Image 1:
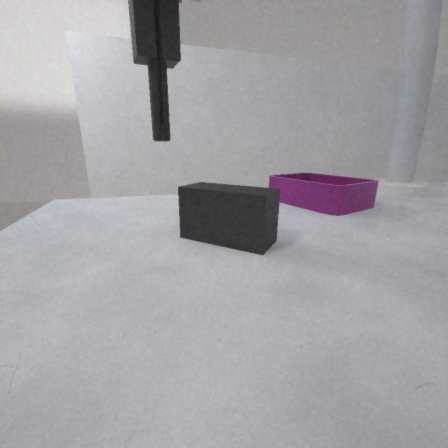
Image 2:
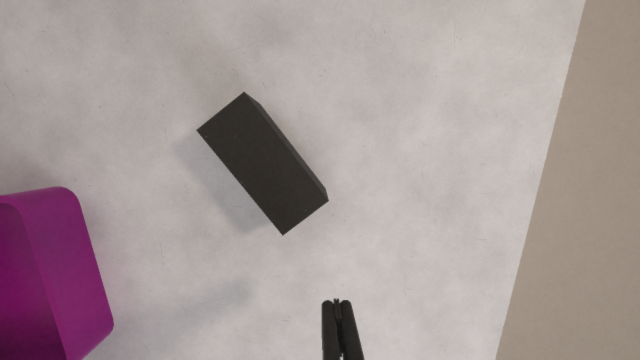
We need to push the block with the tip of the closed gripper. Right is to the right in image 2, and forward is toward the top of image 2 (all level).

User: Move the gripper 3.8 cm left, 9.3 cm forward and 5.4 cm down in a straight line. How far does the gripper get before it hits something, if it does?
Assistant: About 7.8 cm
